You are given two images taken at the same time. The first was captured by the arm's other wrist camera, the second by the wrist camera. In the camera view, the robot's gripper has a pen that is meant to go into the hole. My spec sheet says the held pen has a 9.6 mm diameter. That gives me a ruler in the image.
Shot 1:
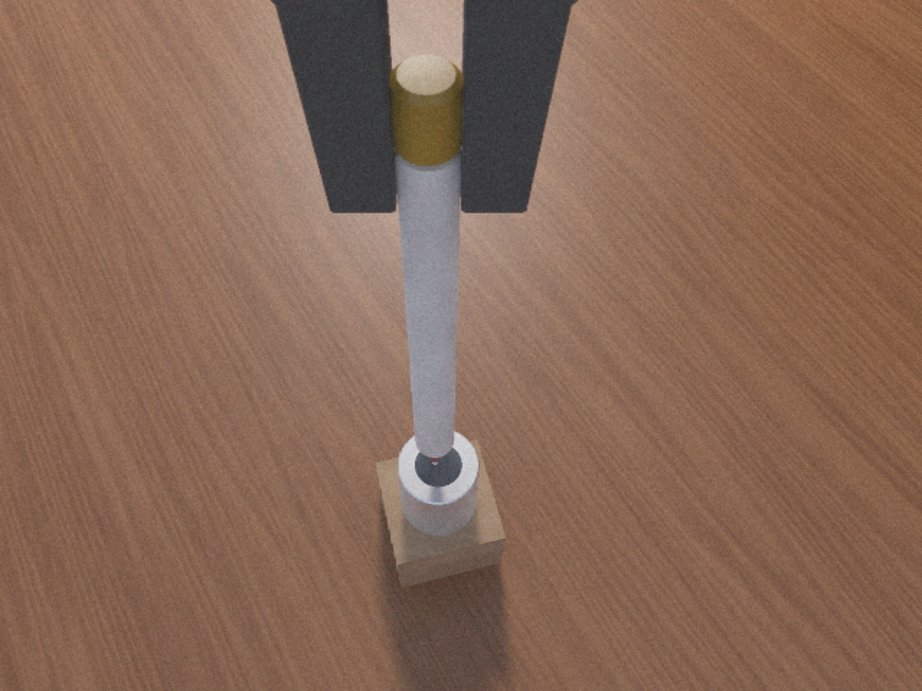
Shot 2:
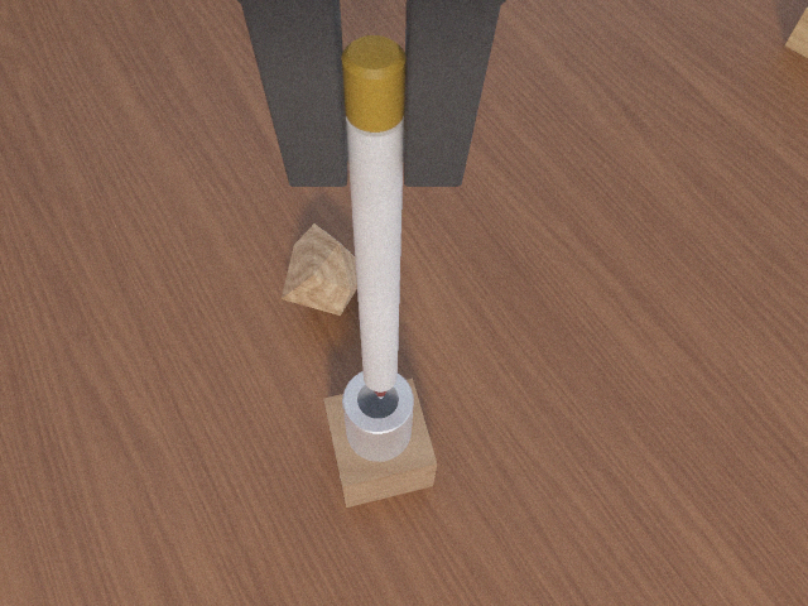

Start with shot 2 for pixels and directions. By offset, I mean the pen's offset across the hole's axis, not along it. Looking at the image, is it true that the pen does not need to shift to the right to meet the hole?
Yes
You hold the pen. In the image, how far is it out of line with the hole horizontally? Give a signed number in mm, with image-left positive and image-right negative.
-0.8 mm
